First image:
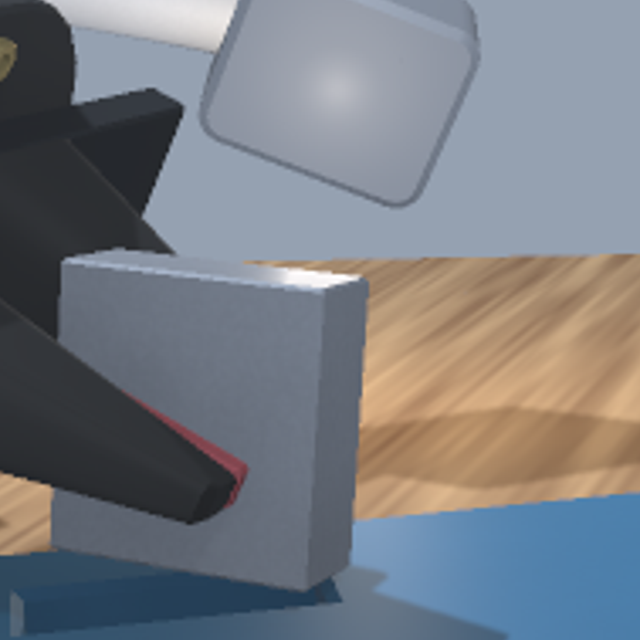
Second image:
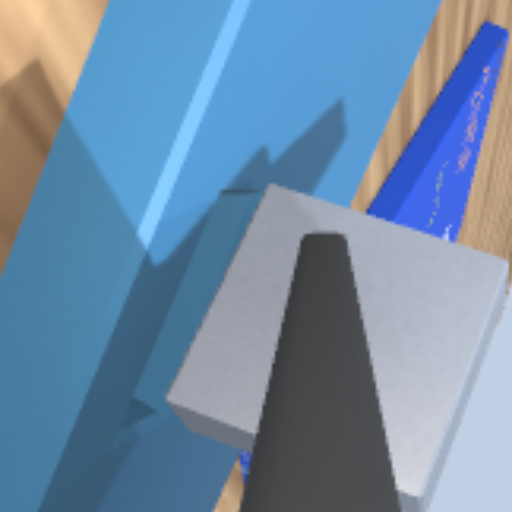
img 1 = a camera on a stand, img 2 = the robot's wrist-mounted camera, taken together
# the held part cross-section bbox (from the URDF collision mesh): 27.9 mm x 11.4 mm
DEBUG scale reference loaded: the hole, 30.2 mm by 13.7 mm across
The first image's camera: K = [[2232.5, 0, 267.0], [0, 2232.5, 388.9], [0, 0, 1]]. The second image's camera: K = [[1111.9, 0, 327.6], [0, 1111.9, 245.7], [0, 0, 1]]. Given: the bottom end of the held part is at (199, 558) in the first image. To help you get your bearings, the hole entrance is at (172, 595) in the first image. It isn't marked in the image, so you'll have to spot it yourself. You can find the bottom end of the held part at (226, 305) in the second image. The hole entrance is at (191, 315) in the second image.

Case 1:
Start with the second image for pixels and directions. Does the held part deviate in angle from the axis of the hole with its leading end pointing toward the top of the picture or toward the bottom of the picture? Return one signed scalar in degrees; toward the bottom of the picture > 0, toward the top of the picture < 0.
7

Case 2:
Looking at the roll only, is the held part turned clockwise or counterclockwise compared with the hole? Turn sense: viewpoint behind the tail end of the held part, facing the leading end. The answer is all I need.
Clockwise

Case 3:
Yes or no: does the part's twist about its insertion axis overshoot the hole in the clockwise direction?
Yes

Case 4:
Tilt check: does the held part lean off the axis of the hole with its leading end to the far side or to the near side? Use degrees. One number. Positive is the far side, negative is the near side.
3

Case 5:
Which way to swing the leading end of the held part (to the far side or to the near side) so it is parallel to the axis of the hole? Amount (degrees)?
Near side, 3°

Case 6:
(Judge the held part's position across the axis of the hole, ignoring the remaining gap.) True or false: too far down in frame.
False
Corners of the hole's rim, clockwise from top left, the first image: (22, 591), (313, 562), (330, 600), (21, 632)
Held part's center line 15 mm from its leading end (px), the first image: (207, 412)
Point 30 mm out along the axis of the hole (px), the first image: (146, 301)
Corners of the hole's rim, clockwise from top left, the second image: (220, 199), (260, 197), (166, 415), (117, 440)
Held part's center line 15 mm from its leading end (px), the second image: (345, 348)
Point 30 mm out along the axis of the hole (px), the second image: (419, 434)
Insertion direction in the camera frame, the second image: [-0.88, -0.43, 0.22]
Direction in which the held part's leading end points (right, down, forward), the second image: [-0.92, -0.31, 0.25]
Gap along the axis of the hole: 3.5 mm
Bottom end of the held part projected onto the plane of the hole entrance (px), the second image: (200, 292)
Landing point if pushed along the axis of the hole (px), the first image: (202, 592)
